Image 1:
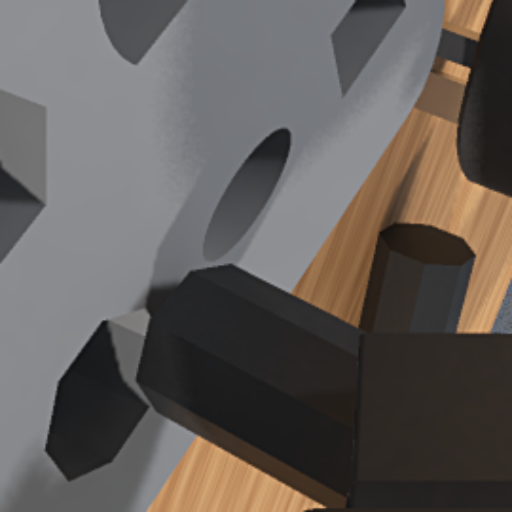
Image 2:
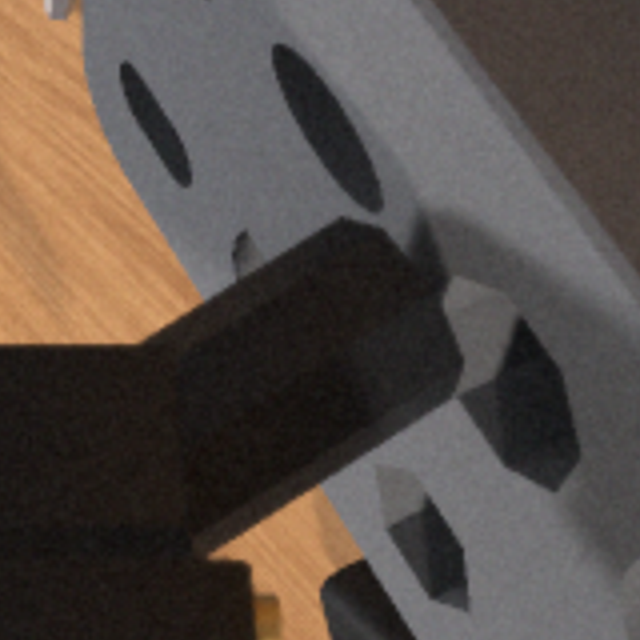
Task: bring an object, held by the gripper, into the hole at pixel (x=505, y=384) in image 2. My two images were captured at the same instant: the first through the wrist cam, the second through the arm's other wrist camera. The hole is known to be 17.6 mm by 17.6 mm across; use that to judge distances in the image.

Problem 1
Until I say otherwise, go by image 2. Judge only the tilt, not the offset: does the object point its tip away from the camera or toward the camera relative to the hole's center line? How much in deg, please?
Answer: toward, 1.9°

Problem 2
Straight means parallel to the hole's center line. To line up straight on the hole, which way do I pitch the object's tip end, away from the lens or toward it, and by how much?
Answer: Away from the lens, 1.9°

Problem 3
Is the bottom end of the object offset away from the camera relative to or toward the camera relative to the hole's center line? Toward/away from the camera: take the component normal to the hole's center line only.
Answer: away

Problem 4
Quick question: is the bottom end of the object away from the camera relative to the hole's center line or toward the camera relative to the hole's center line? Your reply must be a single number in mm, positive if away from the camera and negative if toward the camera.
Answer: +3

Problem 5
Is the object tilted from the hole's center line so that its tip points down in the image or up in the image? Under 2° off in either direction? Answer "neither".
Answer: up

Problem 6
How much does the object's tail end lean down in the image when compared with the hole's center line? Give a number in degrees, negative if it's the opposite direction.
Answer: +6.5
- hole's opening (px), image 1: (107, 395)
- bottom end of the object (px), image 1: (193, 337)
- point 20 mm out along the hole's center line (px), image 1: (279, 474)
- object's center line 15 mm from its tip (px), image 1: (310, 400)
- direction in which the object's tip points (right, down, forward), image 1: [-0.84, -0.44, 0.31]
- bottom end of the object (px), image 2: (397, 307)
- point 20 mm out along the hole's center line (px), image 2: (284, 493)
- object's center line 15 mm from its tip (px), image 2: (242, 405)
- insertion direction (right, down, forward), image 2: [0.89, -0.43, 0.16]
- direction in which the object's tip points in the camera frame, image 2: [0.84, -0.53, 0.13]
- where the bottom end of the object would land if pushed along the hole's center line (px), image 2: (440, 286)
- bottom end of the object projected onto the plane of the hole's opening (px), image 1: (160, 323)
